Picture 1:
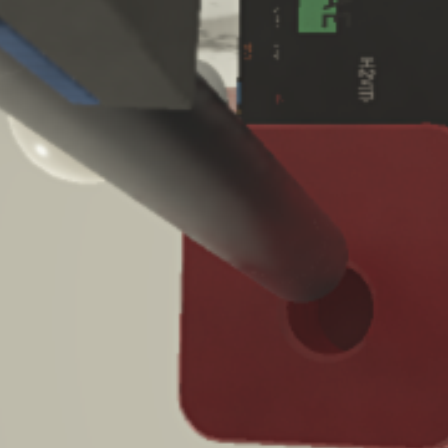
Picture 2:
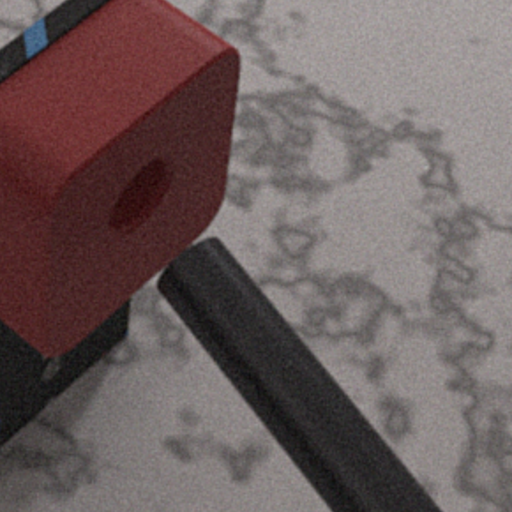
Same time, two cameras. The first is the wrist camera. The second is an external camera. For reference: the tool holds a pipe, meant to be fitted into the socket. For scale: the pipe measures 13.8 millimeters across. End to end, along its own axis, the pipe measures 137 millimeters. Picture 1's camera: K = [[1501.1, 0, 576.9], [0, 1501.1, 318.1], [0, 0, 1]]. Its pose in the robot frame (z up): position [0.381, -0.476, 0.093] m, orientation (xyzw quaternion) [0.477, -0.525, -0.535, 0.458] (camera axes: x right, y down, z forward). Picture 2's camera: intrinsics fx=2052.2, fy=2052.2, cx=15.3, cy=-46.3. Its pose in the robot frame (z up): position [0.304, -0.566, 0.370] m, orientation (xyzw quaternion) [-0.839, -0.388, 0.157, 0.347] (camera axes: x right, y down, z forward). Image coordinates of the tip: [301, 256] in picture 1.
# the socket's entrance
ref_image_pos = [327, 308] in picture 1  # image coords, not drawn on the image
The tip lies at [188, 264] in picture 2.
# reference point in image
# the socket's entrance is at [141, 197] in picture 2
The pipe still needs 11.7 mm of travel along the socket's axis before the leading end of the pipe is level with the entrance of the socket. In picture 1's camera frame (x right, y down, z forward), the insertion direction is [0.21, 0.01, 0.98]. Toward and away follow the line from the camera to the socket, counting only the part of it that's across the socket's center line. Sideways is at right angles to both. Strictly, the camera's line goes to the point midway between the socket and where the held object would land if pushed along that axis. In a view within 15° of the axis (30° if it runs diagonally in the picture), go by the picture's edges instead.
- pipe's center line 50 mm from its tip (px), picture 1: [219, 184]
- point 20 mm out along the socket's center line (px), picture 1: [274, 305]
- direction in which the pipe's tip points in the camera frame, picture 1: [0.01, 0.12, 0.99]
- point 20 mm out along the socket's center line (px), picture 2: [231, 264]
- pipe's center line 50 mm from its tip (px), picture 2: [376, 499]
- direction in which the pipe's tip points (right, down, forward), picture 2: [-0.55, -0.67, 0.49]
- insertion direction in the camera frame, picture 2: [-0.71, -0.50, 0.49]
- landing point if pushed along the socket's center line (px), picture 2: [138, 225]
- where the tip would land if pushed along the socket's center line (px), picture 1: [331, 260]

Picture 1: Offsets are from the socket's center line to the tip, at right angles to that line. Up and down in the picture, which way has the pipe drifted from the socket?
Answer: Up

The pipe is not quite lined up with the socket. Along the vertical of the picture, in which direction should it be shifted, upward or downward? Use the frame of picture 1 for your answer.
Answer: Downward

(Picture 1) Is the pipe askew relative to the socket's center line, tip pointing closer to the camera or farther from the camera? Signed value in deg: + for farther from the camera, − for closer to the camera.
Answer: 11.0

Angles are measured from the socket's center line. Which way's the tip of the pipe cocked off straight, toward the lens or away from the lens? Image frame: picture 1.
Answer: Away

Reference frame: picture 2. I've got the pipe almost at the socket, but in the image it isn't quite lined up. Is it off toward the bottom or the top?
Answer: bottom
